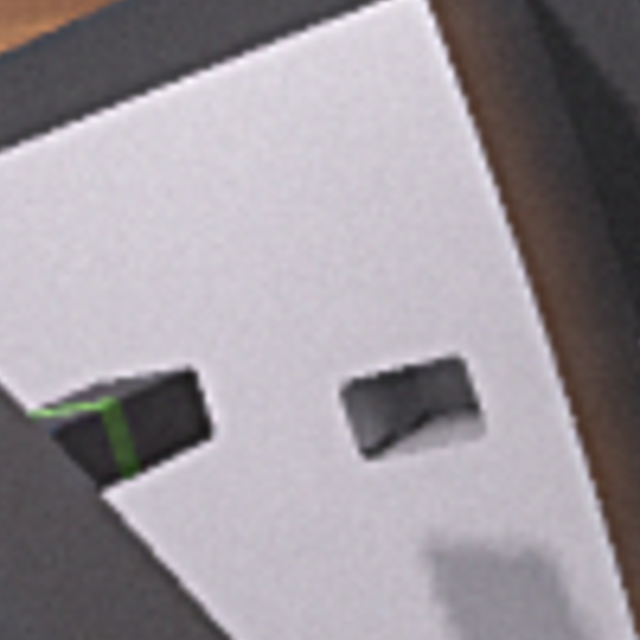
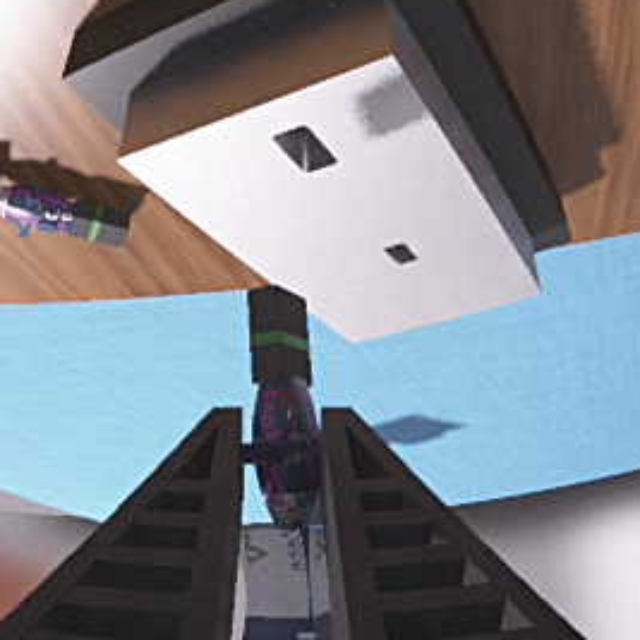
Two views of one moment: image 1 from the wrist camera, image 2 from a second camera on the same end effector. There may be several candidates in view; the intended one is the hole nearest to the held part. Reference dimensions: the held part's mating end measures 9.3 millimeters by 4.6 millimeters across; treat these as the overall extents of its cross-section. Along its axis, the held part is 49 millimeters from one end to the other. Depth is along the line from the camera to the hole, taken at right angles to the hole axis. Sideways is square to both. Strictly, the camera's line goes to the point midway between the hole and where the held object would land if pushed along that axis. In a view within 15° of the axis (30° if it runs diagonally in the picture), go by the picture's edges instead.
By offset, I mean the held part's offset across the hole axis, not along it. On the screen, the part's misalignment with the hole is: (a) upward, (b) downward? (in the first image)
(a) upward

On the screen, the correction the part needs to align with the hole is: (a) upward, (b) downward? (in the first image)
(b) downward

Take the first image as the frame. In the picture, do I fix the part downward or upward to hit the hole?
Fix it downward in the picture.

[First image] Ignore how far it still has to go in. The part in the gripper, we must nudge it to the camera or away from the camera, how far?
To the camera, 2.9 mm.

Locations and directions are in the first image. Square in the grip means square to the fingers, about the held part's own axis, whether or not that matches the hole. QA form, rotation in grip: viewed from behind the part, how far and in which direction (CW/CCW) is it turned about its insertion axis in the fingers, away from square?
28° CCW

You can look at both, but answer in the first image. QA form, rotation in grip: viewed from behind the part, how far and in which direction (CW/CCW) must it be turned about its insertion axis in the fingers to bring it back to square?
28° CW

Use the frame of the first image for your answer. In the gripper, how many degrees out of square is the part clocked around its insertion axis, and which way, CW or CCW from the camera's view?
28° CCW

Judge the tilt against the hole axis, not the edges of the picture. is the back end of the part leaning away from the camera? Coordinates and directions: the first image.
yes

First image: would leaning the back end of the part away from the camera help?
no
